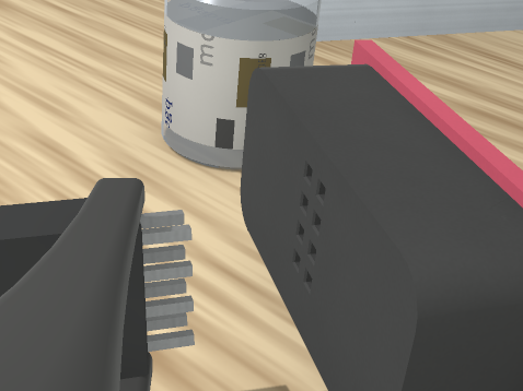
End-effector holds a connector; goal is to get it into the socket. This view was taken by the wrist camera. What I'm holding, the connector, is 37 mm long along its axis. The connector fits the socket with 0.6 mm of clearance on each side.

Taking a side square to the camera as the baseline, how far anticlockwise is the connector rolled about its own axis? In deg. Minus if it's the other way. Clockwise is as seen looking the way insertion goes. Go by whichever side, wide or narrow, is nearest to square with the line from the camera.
-28
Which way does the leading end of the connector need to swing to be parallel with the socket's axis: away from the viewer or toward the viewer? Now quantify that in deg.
away, 2°
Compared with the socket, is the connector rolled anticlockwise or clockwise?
anticlockwise
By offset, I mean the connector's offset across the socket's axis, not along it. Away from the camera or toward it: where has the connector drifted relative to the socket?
Toward it
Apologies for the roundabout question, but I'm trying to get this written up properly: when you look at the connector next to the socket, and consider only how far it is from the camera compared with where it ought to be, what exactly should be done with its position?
Move it farther from the camera
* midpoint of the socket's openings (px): [307, 227]
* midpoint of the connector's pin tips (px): [188, 277]
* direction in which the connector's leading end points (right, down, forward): [0.96, -0.08, 0.27]
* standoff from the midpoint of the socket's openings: 29.3 mm
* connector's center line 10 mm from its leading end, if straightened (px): [140, 282]
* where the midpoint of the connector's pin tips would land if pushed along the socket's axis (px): [318, 261]
